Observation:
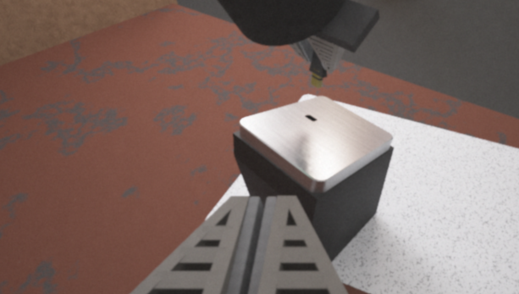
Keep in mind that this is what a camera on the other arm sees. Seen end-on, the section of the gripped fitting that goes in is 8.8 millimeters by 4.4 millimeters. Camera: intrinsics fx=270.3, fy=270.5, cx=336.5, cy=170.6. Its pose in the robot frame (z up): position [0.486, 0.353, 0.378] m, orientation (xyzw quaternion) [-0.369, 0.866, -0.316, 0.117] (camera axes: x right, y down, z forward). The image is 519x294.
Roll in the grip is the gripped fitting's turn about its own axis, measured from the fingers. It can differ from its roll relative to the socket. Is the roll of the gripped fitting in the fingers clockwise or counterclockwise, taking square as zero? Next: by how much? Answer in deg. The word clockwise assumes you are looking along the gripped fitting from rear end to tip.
Hard to tell from this view: somewhere between 41° clockwise and 2° clockwise. A closer look or another angle would help.
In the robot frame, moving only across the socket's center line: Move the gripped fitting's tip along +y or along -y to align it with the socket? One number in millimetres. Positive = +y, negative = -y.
2
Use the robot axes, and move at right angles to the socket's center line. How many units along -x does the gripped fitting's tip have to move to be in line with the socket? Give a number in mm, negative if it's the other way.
1
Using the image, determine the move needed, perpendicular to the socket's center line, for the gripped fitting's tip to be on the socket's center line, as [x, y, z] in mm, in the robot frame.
[-1.4, 1.6, 0.4]
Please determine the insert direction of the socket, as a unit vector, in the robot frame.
[-0.02, 0.26, -0.97]
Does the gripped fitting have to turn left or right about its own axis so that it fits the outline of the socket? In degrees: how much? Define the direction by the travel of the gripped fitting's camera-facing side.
Hard to tell from this view: probably between 3° left and 36° right. I'd look again from closer, or from another side.
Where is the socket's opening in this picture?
[311, 118]
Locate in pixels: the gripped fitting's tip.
[316, 85]
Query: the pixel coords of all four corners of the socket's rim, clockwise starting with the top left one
[304, 116], [308, 114], [318, 119], [313, 121]
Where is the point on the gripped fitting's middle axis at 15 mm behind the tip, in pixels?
[318, 65]
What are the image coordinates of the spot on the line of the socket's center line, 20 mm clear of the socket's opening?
[314, 94]
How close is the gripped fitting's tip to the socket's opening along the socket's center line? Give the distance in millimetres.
26 mm
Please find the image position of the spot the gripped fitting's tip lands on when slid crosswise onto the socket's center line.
[315, 86]
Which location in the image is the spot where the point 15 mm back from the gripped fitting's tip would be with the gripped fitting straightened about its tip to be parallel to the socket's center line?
[319, 65]
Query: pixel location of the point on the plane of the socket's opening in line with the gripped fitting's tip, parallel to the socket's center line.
[311, 116]
